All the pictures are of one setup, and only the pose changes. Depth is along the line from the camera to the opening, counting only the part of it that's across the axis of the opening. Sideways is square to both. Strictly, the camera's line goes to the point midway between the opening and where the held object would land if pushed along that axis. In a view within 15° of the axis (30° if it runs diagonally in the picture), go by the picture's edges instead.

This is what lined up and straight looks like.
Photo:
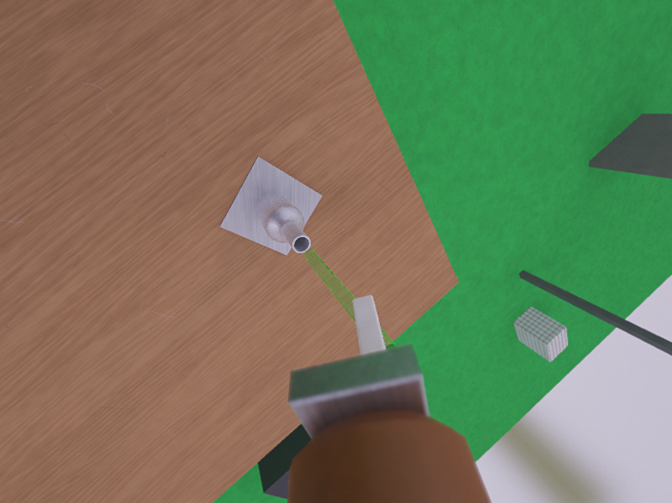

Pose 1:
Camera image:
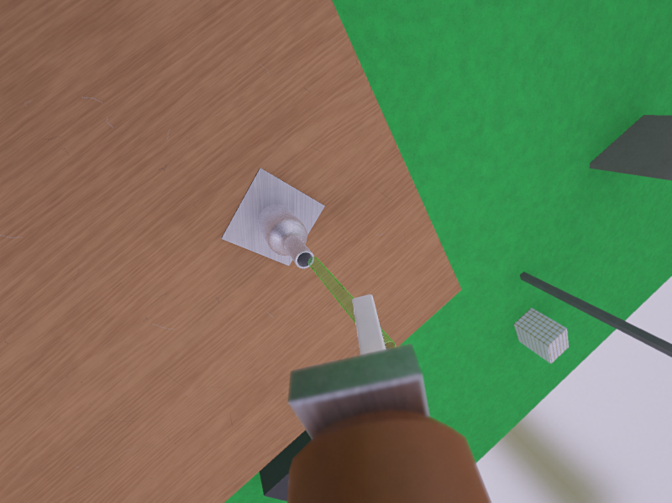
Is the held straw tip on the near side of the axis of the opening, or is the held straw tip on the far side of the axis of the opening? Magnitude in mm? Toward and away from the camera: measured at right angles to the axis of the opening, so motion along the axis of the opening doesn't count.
Near side, 0.1 mm
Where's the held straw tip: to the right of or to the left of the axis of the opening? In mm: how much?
Right, 3.9 mm
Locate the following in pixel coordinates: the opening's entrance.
(304, 259)

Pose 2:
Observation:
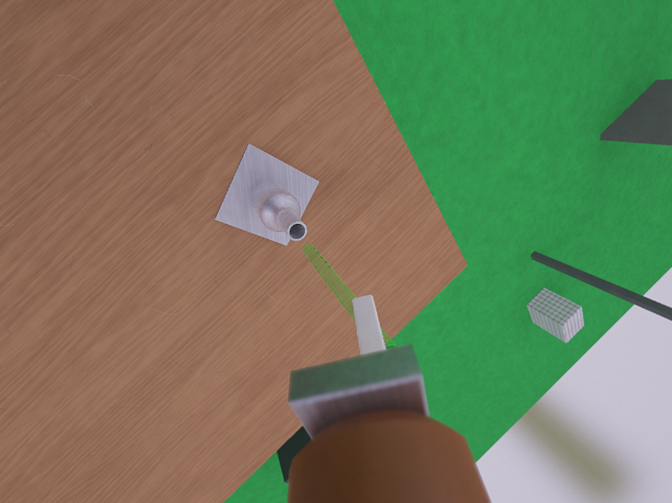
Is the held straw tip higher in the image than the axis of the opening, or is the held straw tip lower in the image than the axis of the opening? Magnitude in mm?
Lower, 7.9 mm
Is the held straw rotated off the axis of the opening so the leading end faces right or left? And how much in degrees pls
Left, 0.6 degrees
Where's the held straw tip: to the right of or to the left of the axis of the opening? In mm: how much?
Right, 2.8 mm
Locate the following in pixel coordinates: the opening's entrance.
(297, 231)

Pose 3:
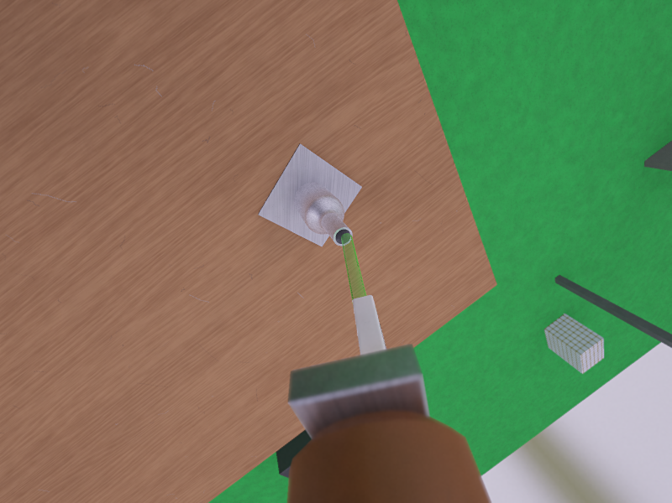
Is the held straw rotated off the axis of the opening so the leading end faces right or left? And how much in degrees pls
Right, 14.3 degrees
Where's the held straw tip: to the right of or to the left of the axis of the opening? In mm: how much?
Right, 1.3 mm
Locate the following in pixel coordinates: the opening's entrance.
(343, 236)

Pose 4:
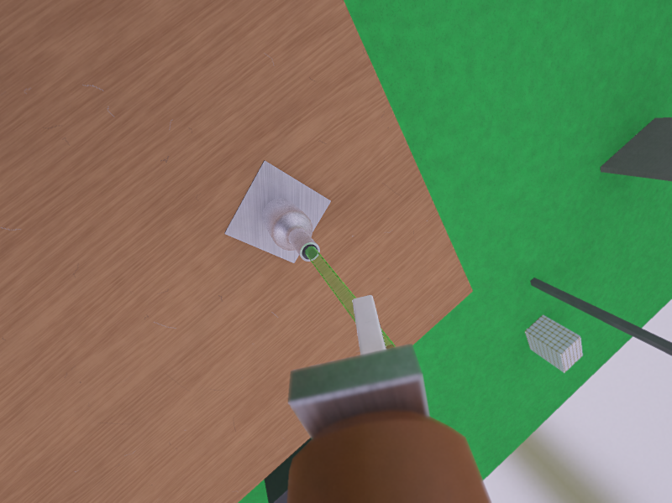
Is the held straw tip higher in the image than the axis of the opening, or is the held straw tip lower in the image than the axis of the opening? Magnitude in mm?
Higher, 0.8 mm
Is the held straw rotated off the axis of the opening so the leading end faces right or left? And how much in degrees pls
Left, 0.4 degrees
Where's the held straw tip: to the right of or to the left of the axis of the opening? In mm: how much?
Right, 0.2 mm
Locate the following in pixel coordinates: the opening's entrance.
(310, 251)

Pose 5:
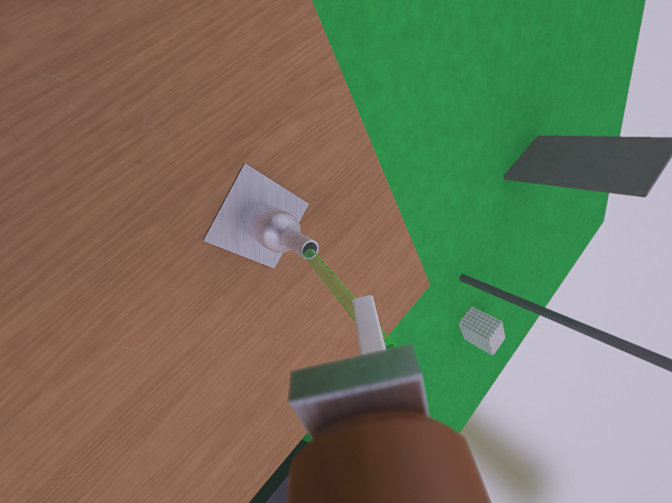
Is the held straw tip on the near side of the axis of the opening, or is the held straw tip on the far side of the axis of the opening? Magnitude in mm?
Near side, 0.8 mm
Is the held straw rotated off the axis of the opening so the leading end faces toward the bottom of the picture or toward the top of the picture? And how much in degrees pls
Up, 9.8 degrees
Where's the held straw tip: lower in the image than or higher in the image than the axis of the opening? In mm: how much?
Lower, 2.6 mm
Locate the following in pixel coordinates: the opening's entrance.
(310, 250)

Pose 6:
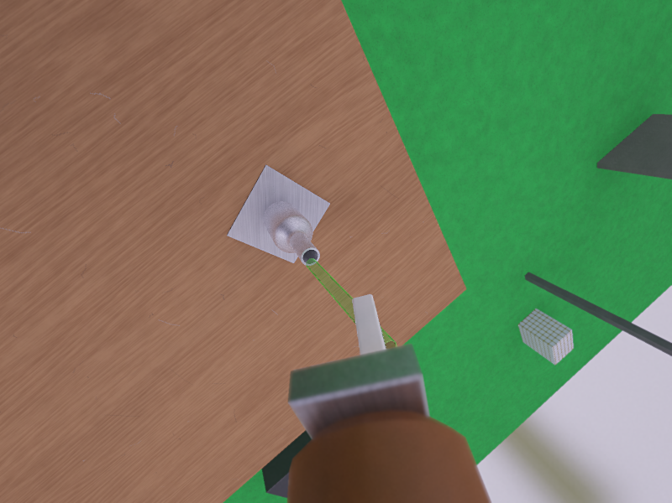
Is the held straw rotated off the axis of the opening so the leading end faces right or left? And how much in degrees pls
Left, 3.0 degrees
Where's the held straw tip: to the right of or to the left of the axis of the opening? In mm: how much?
Left, 2.5 mm
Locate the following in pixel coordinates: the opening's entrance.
(310, 256)

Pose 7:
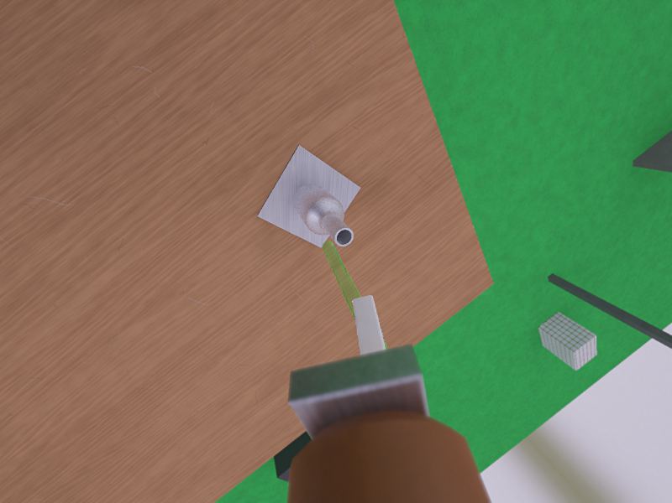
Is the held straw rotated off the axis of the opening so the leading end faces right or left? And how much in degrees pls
Right, 5.4 degrees
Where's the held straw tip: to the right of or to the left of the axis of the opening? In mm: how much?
Left, 13.1 mm
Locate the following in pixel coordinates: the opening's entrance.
(344, 237)
